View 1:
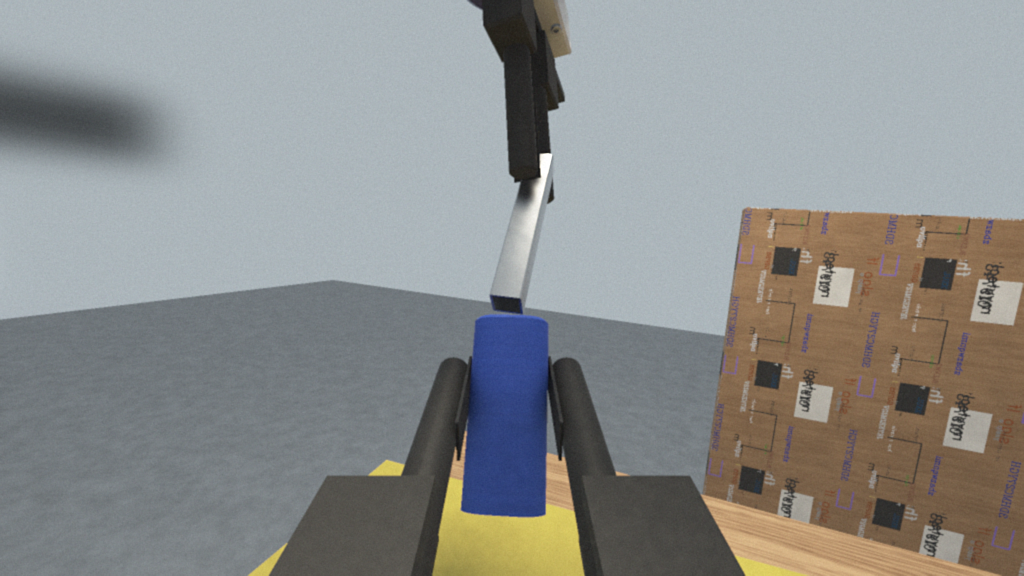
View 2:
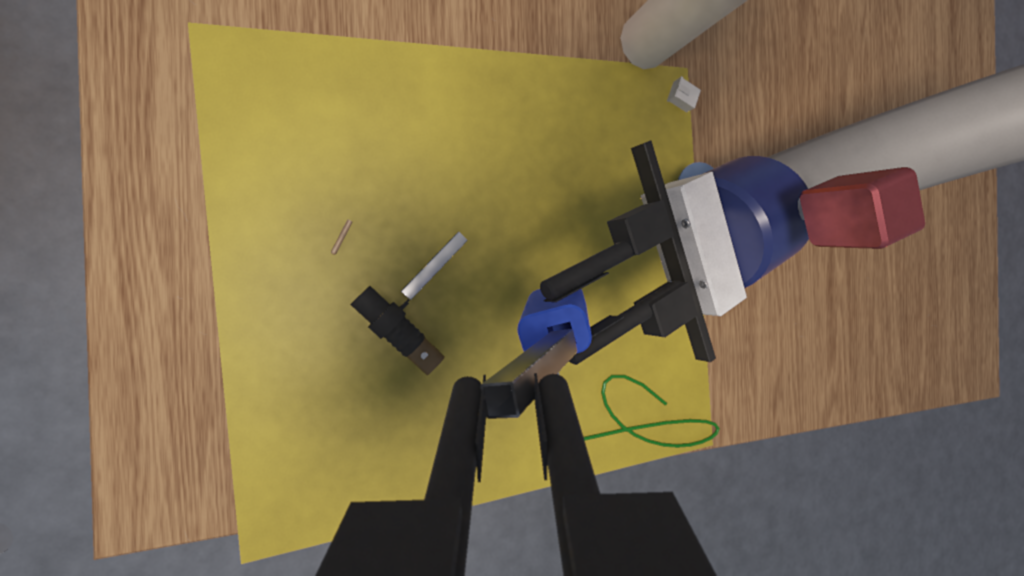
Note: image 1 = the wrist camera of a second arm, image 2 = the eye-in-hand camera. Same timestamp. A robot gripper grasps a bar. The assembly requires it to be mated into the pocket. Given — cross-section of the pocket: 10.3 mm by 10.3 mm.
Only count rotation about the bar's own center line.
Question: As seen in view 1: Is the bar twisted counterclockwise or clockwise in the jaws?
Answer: Clockwise
